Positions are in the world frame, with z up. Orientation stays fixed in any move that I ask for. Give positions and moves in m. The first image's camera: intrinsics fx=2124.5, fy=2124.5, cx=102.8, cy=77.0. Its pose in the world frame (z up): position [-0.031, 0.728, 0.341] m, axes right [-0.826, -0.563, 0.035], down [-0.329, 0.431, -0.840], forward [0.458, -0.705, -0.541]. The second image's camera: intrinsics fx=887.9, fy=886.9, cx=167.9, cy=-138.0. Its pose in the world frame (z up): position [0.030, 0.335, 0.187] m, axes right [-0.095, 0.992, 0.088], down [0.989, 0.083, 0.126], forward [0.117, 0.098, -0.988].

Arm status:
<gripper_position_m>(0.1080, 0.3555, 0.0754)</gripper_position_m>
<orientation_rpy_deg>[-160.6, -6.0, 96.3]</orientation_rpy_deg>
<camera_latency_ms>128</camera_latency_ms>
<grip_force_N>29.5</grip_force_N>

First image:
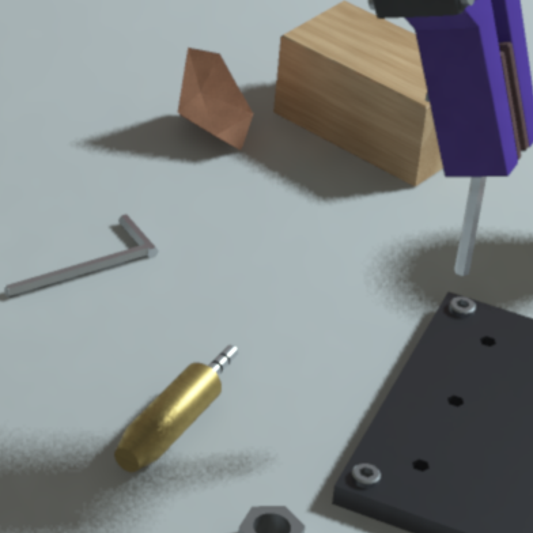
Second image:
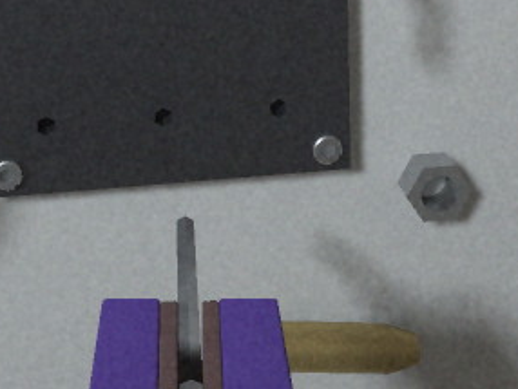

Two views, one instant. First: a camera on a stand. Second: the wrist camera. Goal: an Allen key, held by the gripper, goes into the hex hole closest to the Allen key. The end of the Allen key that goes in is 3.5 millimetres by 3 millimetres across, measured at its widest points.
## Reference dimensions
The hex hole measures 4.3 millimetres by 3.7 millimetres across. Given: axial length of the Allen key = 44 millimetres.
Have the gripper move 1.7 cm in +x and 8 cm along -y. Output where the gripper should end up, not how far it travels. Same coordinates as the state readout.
(0.1250, 0.2755, 0.0754)
